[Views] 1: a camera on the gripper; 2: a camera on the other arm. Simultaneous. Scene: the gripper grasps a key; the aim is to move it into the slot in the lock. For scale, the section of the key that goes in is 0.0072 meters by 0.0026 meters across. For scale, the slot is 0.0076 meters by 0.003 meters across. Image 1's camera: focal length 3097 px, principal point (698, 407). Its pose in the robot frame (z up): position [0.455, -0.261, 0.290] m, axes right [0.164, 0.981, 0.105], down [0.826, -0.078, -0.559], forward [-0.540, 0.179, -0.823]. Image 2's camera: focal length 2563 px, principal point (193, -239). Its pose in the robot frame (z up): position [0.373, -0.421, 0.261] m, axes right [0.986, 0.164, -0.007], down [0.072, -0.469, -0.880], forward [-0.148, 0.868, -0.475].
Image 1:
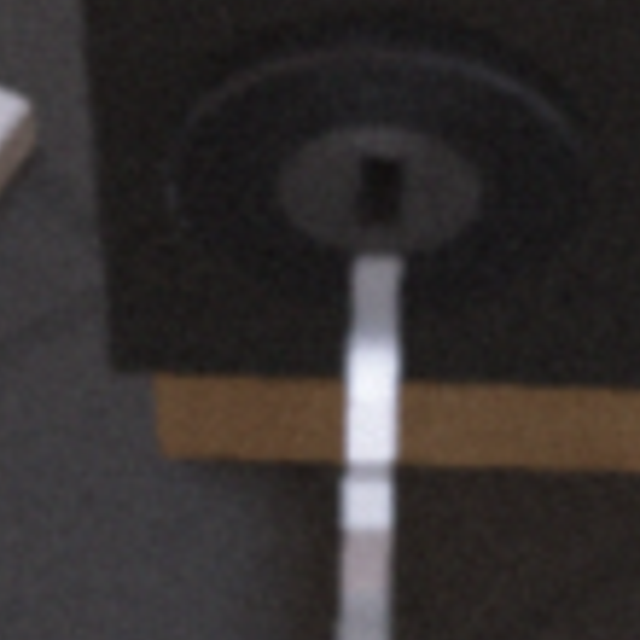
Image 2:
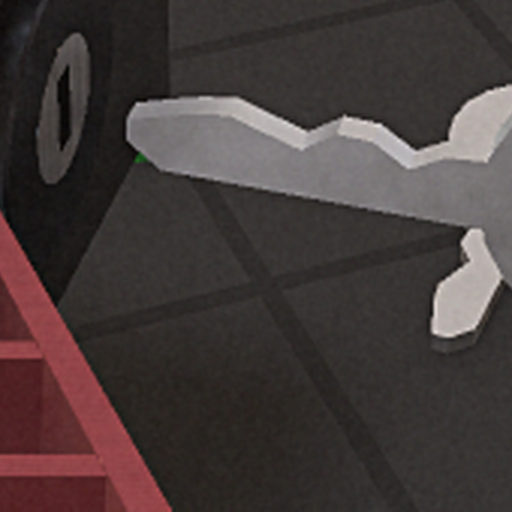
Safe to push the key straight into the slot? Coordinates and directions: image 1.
Yes. It's lined up and straight, so push it straight in.
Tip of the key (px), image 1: (376, 268)
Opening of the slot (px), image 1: (379, 191)
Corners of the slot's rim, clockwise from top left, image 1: (356, 153), (404, 155), (401, 228), (355, 226)
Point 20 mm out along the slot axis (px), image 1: (371, 449)
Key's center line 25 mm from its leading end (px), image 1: (364, 607)
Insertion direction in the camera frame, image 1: [-0.03, -0.83, 0.56]
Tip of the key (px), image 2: (131, 121)
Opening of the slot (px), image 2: (63, 108)
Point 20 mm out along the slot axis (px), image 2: (287, 148)
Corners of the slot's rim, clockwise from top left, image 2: (68, 62), (71, 134), (59, 154), (56, 82)
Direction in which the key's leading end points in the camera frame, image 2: [-0.95, -0.14, 0.26]
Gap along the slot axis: 0.62 cm
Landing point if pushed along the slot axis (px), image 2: (63, 109)
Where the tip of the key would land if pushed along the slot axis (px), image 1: (379, 192)

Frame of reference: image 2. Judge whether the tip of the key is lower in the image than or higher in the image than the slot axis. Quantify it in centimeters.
Lower, 0.01 cm

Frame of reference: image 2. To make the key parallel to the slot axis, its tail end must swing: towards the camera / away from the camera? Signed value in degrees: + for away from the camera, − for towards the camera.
0
